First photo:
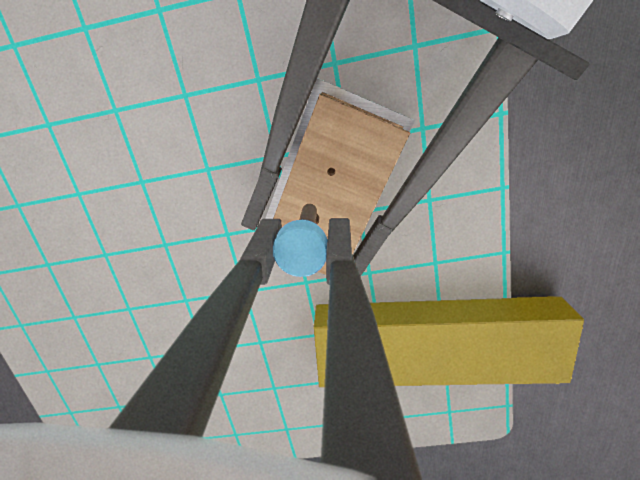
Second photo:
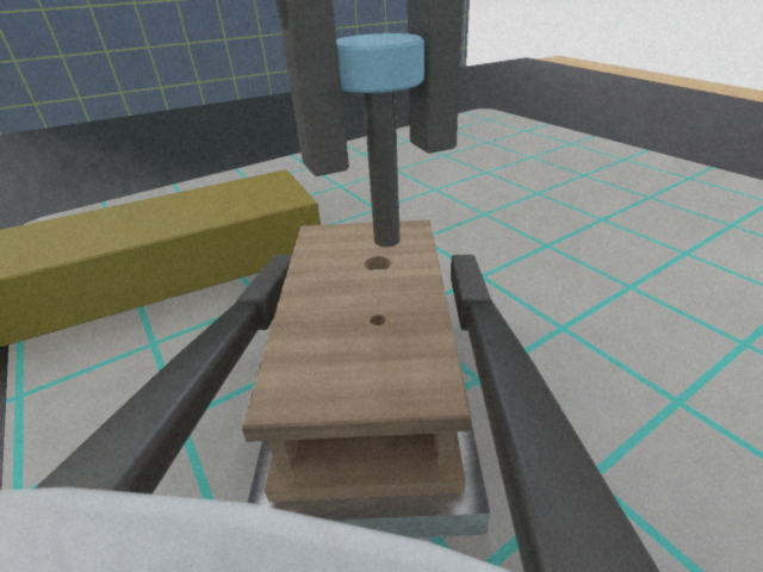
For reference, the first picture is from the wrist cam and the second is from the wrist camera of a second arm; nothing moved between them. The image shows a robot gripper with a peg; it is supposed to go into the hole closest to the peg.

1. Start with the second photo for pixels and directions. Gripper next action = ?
Move the peg 2.6 mm to the left and 6.8 mm further from the camera. Then slide it straight in.
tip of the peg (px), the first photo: (309, 210)
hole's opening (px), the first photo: (311, 219)
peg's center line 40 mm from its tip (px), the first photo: (300, 251)
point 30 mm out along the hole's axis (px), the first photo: (306, 246)
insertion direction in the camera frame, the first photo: [0.05, -0.38, 0.92]
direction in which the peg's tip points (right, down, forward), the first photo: [0.05, -0.38, 0.92]
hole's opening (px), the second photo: (377, 263)
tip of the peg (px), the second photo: (387, 241)
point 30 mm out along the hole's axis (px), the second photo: (369, 147)
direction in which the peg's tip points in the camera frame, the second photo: [0.04, 0.82, 0.57]
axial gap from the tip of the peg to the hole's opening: 10.3 mm
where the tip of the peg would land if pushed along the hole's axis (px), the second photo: (389, 278)
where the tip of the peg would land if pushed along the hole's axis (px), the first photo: (311, 202)
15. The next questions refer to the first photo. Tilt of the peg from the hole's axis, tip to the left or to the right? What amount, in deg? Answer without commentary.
0°
